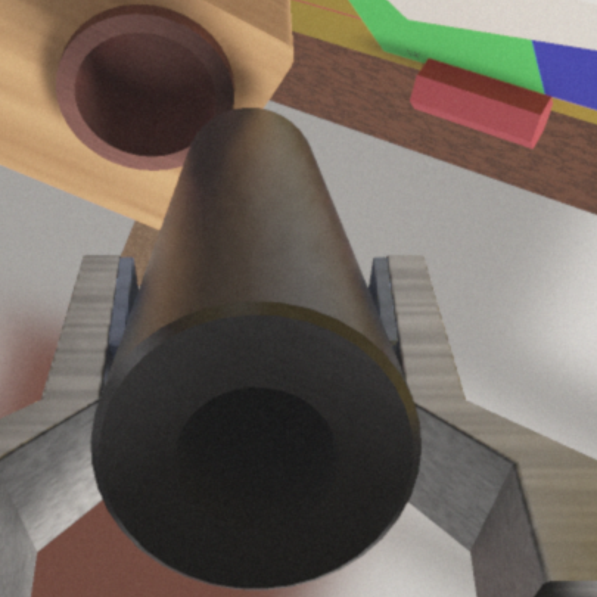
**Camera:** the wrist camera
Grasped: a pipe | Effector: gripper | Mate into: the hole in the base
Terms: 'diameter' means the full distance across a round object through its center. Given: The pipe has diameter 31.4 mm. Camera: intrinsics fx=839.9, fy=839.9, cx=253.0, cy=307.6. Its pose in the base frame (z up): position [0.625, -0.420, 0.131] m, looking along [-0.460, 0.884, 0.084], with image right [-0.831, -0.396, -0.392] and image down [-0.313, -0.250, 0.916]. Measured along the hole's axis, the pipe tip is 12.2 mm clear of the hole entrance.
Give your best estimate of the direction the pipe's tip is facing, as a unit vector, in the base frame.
[-0.31, 0.92, -0.24]

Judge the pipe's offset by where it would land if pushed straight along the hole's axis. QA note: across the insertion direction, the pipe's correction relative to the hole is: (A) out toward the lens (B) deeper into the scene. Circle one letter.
A

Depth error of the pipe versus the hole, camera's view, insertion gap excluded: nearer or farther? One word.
farther

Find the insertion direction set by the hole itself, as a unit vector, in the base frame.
[-0.10, 0.80, -0.60]

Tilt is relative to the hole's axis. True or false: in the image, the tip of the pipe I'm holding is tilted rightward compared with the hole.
True

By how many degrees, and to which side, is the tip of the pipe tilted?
2° to the right

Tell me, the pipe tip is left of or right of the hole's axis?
Right

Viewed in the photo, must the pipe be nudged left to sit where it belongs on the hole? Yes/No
Yes

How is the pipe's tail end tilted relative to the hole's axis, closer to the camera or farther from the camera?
Closer

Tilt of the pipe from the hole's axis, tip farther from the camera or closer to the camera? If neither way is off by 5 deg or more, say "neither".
Farther

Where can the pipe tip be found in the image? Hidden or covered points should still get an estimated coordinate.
x=250, y=174

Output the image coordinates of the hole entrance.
x=145, y=98

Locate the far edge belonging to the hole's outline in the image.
x=144, y=156

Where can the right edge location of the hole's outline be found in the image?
x=215, y=105

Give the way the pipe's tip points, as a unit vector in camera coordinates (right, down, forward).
[-0.01, -0.36, 0.93]

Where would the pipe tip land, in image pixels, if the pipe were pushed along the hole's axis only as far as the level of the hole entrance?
x=250, y=144
